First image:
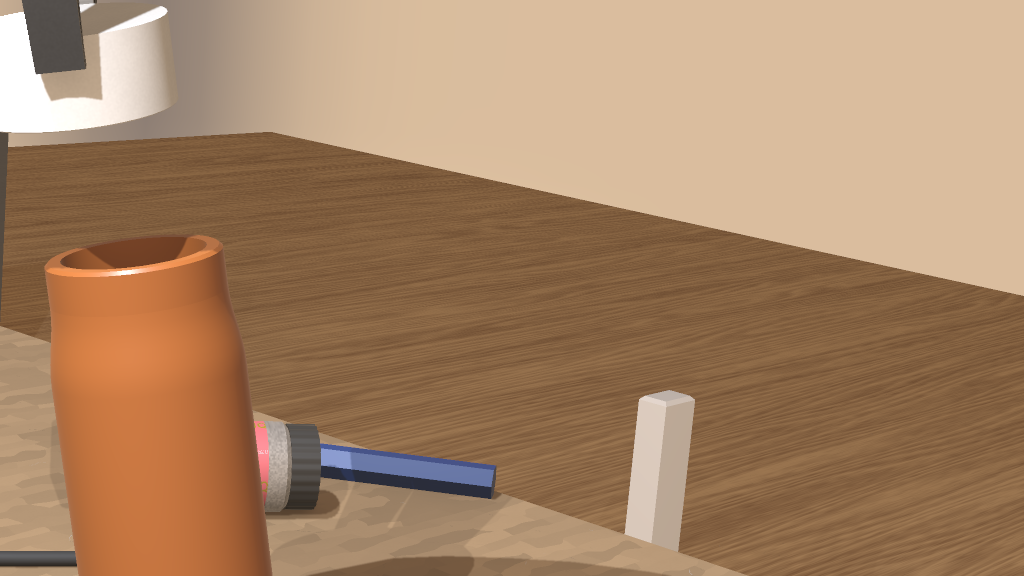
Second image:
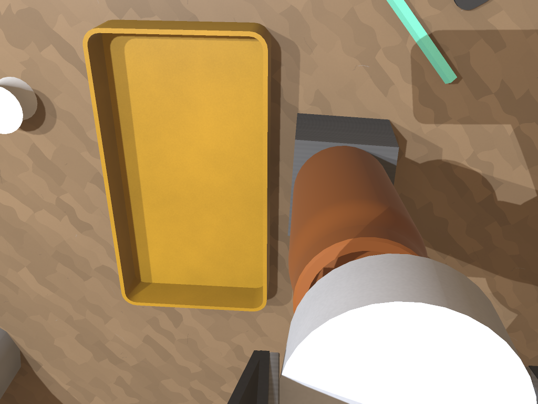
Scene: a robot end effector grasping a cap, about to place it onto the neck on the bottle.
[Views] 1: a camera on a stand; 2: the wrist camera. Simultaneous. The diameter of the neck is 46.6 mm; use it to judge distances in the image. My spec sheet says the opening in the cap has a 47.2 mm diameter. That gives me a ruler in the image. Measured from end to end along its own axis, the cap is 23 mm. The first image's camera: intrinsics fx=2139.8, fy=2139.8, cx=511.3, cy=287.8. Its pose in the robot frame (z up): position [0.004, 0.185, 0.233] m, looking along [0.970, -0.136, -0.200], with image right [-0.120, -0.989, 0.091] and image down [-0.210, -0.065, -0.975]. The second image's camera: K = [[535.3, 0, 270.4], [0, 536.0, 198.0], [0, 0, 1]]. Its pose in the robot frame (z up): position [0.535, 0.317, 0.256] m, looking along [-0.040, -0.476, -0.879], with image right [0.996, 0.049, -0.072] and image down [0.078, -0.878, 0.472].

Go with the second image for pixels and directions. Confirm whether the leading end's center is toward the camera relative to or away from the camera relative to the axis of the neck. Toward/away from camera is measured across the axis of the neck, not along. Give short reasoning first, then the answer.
The second image: leading end at (393, 350), neck at (365, 306)
The first image: leading end at (78, 109), neck at (133, 252)
Let g be the gap along the axis, d the offset away from the second image's camera, and s the offset to the right in the second image
s ≈ 4.4 mm
In the second image it looks 11.6 mm out along the axis: 0.49 g + 0.87 d - 0.02 s = 11.6
In the first image it looks 38.3 mm out along the axis: 0.98 g + 0.05 d + 0.18 s = 38.3
Solving: g = 38.7 mm, d = -8.4 mm
Final answer: Toward

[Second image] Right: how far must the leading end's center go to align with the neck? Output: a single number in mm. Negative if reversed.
-4.4

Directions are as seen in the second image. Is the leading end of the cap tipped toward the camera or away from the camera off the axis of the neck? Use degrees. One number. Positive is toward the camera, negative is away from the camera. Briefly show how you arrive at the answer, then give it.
If it were straight, the cap would be seen about 34° from end-on
It's seen about 33° from end-on
Its rear end leans 34 - 33 = 1° toward the camera, so its leading end points away from the camera
Final answer: -1

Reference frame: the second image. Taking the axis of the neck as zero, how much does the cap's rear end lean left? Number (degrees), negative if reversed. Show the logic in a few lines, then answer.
Leading end at (393, 350)
10 mm back along its center line: (396, 376)
If it were straight, that would be at (400, 376)
The difference has a component of 3.3 px left
At about 4.48 px/mm, that's 3.3 / 4.48 = 0.7 mm
Its rear end leans asin(0.7 / 10) = 4° that way, so its leading end points right
Final answer: 4
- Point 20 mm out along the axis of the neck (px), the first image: (123, 177)
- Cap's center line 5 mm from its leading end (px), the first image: (75, 90)
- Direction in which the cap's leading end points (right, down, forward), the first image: [0.08, 0.95, 0.30]
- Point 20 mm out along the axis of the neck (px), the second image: (373, 341)
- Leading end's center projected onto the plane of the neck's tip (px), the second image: (374, 279)
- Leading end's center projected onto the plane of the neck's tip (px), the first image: (97, 255)

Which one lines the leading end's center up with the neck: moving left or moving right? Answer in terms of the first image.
Right
